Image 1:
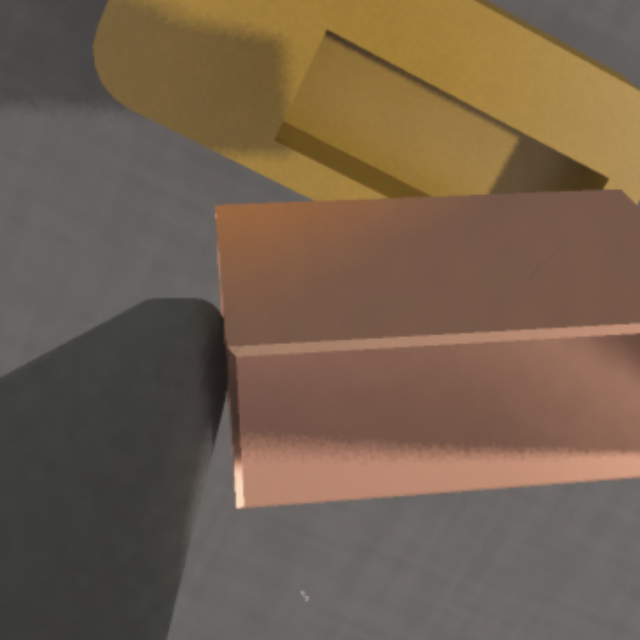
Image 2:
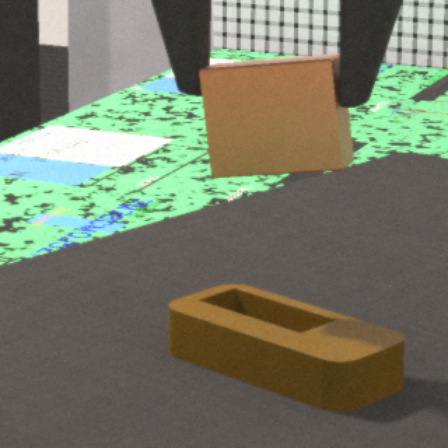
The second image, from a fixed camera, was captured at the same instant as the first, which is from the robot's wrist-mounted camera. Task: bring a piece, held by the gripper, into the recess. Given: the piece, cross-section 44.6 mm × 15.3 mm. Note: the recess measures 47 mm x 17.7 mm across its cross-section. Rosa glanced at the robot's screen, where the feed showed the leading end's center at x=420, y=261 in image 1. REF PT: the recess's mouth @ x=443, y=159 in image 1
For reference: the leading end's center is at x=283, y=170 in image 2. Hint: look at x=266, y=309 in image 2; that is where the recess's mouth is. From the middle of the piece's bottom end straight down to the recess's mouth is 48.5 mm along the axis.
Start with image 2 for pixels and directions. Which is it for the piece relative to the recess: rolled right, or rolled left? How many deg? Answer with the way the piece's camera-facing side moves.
right, 27 degrees
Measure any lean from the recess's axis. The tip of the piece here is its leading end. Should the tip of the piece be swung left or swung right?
It should be swung left.
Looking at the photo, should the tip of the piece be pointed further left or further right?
It should be pointed further left.
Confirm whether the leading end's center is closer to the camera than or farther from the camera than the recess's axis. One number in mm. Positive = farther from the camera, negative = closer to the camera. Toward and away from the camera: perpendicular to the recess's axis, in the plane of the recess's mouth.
-1
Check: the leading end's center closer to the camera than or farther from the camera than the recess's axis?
closer
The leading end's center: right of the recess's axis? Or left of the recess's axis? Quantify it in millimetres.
right, 5 mm
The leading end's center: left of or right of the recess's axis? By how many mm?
right, 5 mm
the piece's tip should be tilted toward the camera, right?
no
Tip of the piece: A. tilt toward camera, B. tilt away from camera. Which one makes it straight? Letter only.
B
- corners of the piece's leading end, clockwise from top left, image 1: x=220, y=208, x=613, y=193, x=601, y=309, x=227, y=329
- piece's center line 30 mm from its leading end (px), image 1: x=480, y=383
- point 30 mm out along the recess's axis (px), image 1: x=455, y=214
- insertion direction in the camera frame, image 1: [-0.02, -0.40, 0.92]
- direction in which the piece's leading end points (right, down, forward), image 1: [-0.16, -0.45, 0.88]
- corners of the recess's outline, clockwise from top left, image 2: x=197, y=300, x=234, y=288, x=336, y=320, x=300, y=333
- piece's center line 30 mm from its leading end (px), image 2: x=273, y=80
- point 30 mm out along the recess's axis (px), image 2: x=267, y=223
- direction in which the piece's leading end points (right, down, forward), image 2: [0.11, 0.99, 0.13]
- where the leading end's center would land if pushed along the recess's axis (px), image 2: x=281, y=311
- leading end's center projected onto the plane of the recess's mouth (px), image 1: x=408, y=161
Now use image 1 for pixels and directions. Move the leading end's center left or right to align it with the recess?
right
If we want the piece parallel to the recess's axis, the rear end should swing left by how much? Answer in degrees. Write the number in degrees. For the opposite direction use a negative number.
8
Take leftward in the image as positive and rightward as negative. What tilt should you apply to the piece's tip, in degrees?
-8°
